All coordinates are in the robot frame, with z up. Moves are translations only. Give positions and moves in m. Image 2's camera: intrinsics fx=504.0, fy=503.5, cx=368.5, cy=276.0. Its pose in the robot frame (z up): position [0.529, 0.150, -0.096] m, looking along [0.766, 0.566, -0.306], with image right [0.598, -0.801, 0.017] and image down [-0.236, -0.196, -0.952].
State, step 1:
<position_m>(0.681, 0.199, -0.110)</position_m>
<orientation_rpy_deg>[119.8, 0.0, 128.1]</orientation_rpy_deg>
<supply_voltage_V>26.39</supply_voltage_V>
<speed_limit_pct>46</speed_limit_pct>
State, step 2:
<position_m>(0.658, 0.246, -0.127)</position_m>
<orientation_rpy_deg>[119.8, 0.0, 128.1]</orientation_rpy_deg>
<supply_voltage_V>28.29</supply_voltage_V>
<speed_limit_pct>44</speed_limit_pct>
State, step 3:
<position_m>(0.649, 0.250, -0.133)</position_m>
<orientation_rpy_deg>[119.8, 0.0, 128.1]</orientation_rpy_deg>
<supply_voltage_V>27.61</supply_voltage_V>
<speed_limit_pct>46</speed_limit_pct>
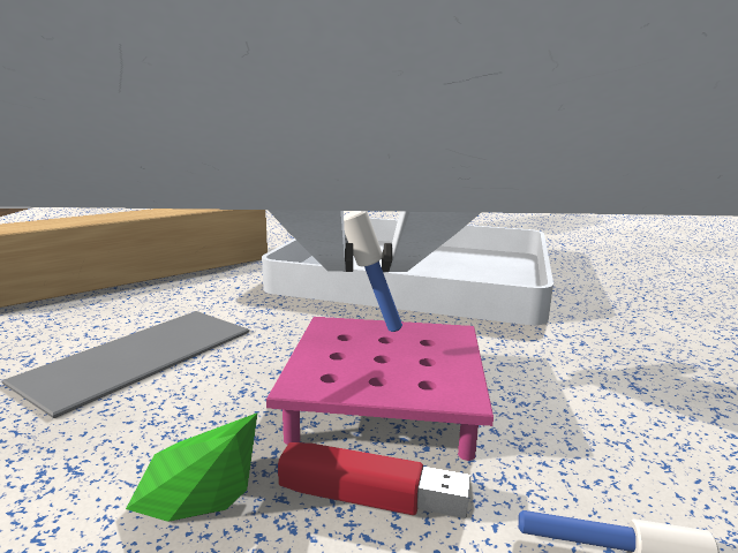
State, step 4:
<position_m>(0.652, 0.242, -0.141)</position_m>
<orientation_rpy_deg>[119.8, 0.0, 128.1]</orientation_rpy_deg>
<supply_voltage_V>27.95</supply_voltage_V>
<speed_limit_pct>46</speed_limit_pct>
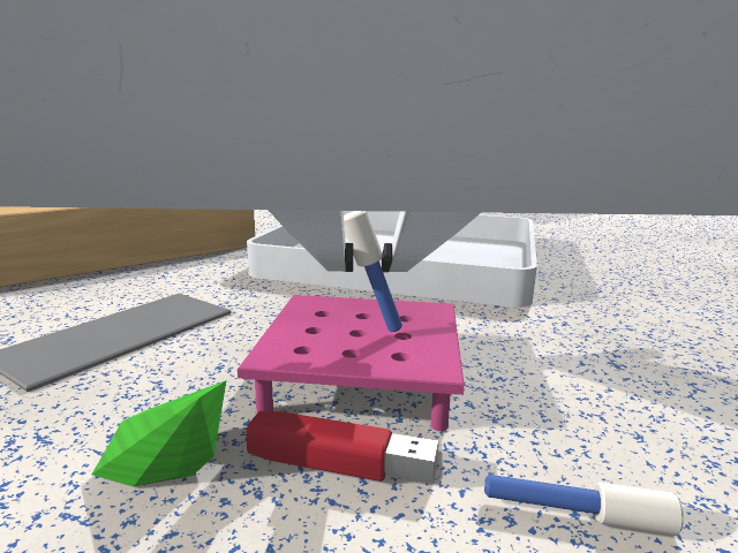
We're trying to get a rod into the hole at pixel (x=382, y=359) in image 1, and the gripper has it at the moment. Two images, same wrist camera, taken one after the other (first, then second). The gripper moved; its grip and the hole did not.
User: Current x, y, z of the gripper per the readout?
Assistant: (0.652, 0.242, -0.141)
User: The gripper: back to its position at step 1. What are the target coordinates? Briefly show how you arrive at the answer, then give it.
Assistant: Now at (0.652, 0.242, -0.141)
Move by (0.029, -0.043, 0.031)
x: 0.652 + 0.029 = 0.681
y: 0.242 - 0.043 = 0.199
z: -0.141 + 0.031 = -0.110
So: (0.681, 0.199, -0.110)
